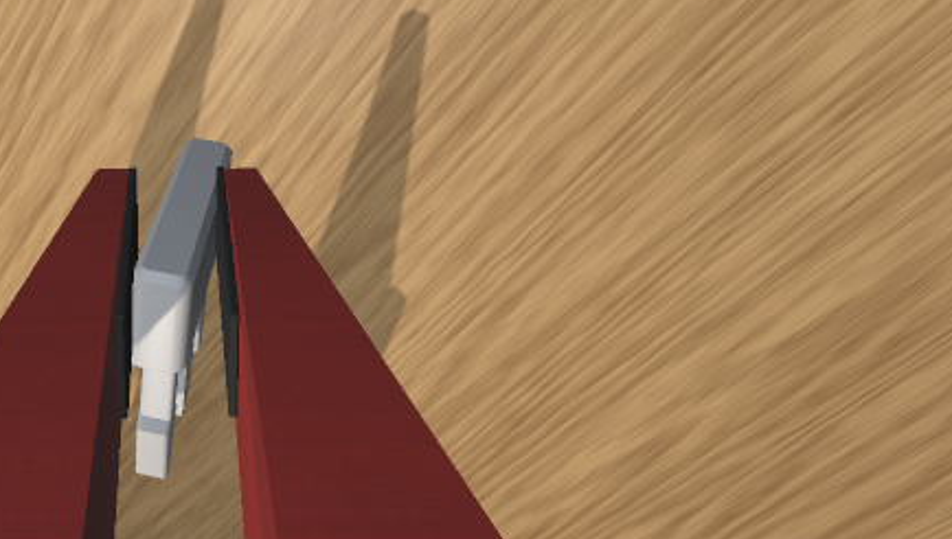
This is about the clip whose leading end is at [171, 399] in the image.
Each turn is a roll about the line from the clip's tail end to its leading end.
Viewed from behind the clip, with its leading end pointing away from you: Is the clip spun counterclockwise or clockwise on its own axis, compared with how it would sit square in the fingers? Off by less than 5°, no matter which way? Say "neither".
clockwise
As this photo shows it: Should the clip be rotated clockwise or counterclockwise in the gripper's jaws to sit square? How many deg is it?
counterclockwise, 12°
